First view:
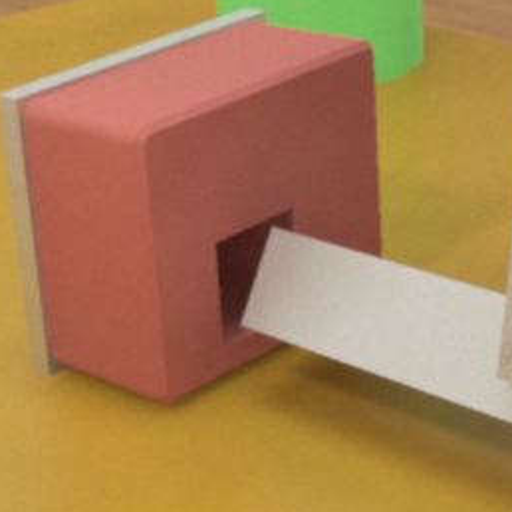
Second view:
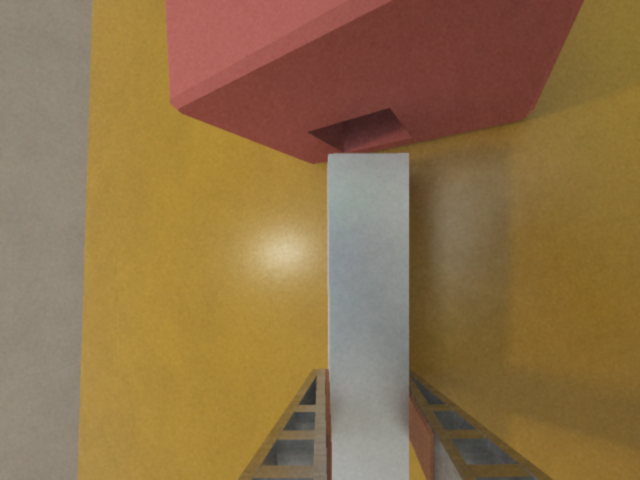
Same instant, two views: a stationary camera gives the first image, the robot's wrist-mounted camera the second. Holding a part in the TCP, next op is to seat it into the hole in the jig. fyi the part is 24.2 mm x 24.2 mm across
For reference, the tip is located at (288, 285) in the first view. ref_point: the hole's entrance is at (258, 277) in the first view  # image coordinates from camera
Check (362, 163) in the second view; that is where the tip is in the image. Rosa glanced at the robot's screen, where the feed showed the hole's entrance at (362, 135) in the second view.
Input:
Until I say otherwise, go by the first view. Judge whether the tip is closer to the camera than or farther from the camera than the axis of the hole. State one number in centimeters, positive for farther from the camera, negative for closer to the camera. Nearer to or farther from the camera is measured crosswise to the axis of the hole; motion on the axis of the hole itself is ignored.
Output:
0.0
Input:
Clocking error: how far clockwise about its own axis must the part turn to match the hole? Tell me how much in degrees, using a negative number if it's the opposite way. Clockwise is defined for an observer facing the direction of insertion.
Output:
-31
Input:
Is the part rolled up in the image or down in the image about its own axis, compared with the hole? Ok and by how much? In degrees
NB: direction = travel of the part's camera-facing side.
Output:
31° up
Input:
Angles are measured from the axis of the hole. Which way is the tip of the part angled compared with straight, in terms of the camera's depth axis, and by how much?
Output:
Away from the camera, 2°
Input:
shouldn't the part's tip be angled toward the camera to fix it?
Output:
yes
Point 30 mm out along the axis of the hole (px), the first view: (354, 306)
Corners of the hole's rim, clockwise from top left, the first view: (215, 243), (292, 207), (298, 309), (223, 348)
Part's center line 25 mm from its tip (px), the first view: (368, 311)
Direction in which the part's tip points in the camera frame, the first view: [-0.65, -0.21, 0.73]
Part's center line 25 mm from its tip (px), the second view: (362, 236)
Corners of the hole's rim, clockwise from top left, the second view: (306, 132), (389, 107), (412, 137), (343, 153)
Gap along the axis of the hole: 1.0 cm
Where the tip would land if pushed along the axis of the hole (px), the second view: (361, 134)
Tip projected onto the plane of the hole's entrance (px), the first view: (257, 276)
